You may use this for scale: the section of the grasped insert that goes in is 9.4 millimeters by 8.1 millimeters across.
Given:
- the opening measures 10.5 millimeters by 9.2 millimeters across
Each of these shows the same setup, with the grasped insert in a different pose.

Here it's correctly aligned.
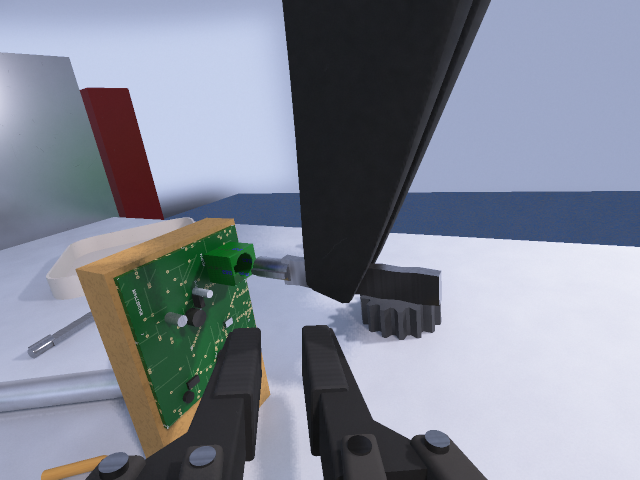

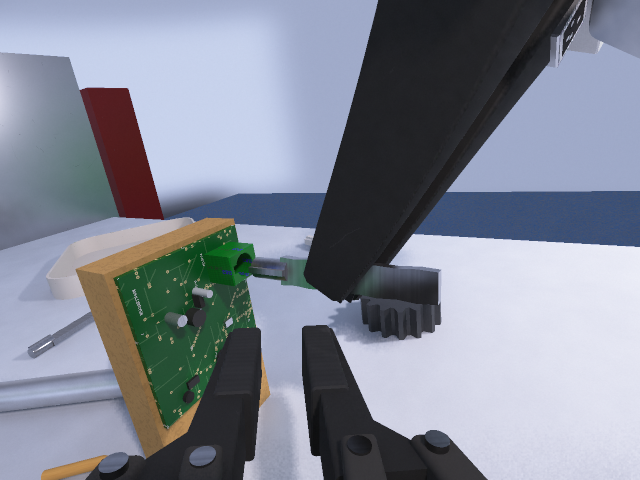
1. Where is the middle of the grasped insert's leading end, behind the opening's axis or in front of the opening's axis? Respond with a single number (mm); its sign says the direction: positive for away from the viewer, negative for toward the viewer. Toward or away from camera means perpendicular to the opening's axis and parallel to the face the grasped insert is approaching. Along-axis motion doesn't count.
-2
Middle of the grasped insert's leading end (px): (257, 267)
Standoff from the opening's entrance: 8 mm

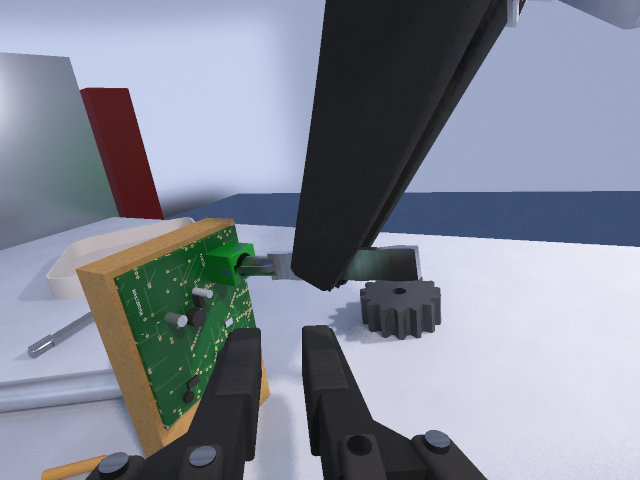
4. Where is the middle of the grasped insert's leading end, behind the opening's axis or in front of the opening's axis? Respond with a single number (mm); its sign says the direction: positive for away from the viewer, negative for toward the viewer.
0
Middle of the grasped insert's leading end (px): (248, 265)
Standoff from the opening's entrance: 2 mm

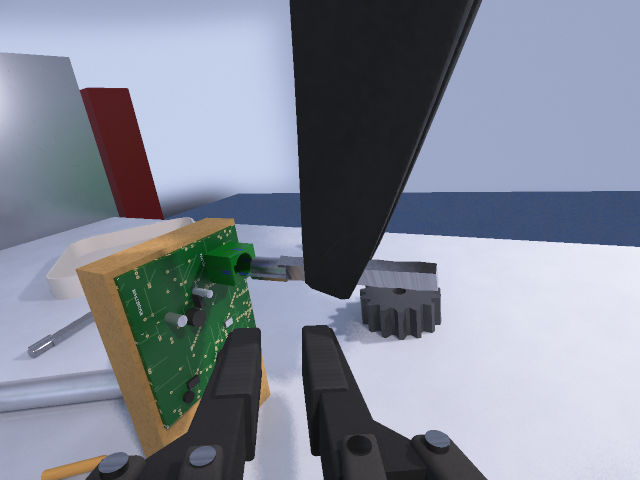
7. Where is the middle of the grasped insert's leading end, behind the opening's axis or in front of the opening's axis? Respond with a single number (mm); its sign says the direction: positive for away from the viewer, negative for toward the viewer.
0
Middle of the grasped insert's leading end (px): (255, 266)
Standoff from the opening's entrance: 6 mm

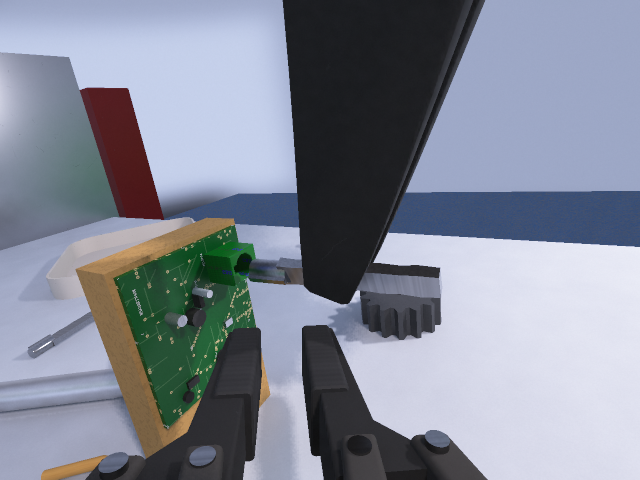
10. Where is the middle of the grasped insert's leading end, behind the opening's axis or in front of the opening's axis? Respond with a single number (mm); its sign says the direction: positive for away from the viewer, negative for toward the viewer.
-2
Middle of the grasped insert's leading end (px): (254, 268)
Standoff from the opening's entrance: 7 mm

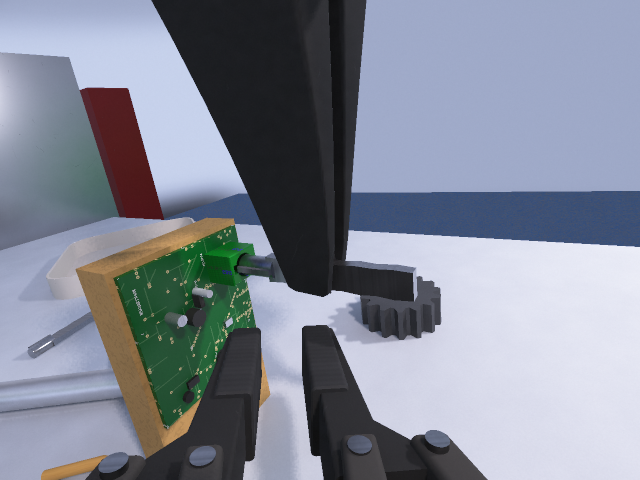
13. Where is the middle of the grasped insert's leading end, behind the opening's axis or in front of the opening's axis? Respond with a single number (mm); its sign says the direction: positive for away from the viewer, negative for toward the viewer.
0
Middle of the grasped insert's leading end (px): (245, 264)
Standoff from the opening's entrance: 0 mm

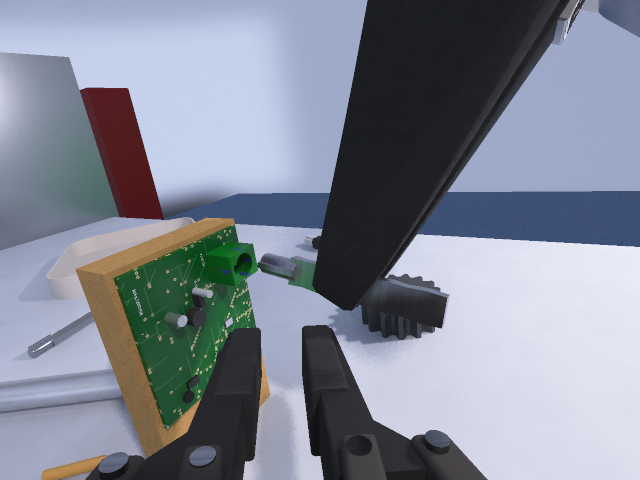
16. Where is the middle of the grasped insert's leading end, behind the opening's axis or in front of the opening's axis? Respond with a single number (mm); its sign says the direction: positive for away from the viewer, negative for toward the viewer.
1
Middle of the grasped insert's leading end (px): (265, 262)
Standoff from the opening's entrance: 10 mm

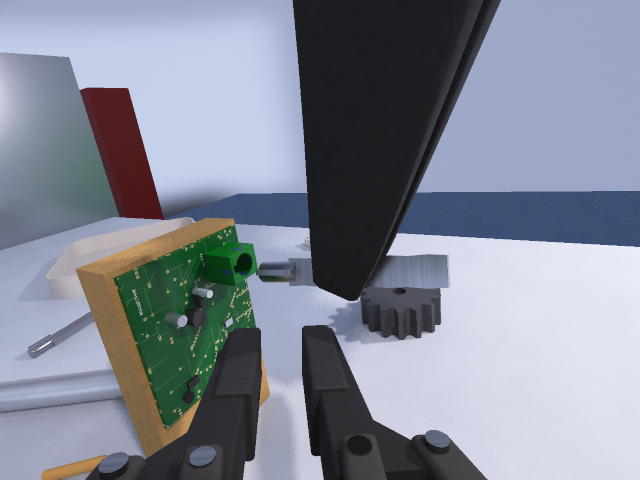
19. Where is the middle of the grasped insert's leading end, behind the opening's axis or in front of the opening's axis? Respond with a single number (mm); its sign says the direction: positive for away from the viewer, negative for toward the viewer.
1
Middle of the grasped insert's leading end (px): (264, 271)
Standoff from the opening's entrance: 10 mm
